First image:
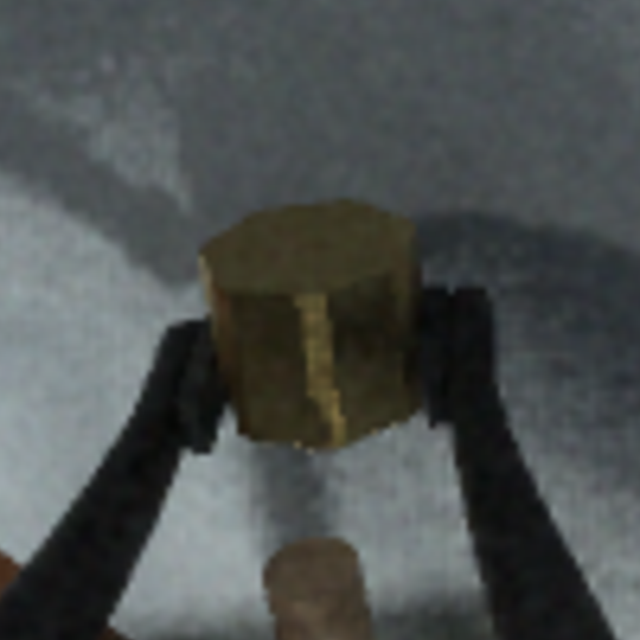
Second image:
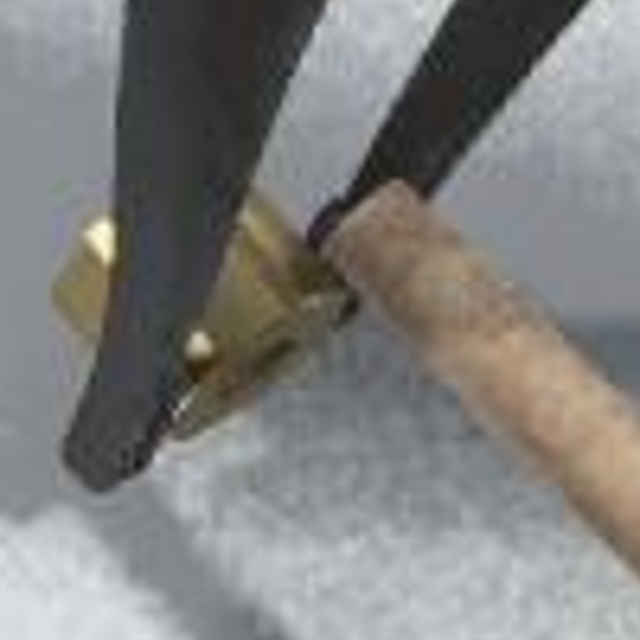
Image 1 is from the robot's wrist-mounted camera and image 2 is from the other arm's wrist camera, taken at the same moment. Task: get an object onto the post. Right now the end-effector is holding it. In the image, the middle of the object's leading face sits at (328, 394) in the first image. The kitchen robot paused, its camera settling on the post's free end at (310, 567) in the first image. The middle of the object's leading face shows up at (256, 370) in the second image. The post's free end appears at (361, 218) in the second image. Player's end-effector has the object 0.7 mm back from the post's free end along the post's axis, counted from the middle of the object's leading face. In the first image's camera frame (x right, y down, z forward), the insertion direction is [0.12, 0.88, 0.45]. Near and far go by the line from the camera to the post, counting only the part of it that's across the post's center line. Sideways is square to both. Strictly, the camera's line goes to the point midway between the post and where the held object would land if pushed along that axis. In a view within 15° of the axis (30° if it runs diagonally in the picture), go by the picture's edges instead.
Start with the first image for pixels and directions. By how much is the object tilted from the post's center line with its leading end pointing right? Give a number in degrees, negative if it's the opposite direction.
-3
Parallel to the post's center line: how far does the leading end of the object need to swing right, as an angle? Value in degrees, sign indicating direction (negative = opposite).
3
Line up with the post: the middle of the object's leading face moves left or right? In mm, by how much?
Left, 4.9 mm
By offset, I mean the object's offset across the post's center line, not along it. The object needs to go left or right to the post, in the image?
Left
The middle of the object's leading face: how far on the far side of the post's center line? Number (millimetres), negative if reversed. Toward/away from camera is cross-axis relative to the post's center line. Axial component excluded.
25.6
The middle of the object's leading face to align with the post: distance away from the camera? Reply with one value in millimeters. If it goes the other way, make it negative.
-25.6
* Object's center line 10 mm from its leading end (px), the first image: (316, 305)
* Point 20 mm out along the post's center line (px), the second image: (187, 43)
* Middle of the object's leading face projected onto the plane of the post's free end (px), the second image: (262, 375)
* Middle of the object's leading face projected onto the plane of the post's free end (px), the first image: (330, 400)
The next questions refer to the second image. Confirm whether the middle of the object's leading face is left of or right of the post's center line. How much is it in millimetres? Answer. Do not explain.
Left, 14.5 mm
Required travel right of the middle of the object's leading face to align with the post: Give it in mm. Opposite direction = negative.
14.5
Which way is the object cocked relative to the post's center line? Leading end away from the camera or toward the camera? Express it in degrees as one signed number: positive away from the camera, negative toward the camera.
-2
